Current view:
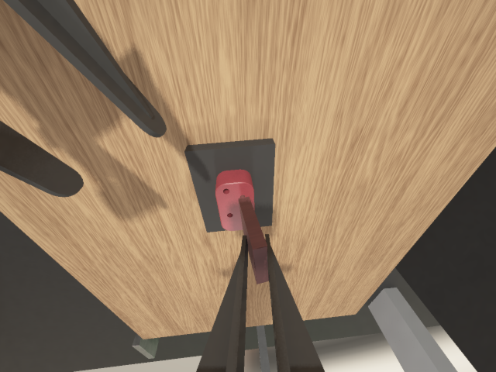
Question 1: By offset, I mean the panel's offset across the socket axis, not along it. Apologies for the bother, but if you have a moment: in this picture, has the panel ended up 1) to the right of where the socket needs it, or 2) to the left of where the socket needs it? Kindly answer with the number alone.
1
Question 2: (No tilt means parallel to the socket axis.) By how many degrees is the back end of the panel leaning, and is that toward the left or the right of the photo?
7°, toward the right.
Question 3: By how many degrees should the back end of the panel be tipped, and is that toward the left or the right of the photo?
7°, toward the left.
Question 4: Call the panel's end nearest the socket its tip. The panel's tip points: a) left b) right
a
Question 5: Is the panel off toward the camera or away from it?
away
